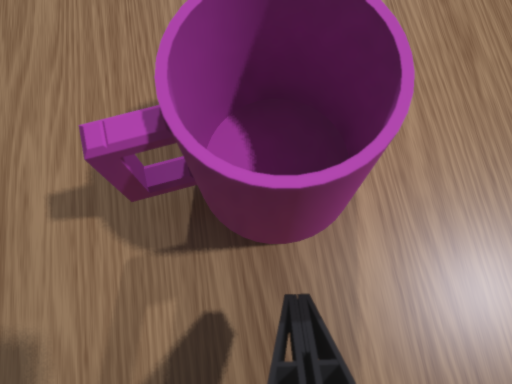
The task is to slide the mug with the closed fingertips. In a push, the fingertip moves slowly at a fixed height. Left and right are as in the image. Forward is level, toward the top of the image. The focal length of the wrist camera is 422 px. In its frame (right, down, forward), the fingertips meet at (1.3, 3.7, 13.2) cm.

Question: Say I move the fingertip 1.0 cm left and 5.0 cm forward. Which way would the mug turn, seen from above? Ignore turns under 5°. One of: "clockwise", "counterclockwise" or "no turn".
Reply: no turn

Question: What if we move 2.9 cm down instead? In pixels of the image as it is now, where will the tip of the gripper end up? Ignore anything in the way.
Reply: (291, 312)

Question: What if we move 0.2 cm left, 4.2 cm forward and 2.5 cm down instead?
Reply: (283, 203)

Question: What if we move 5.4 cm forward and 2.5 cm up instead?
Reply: (297, 117)
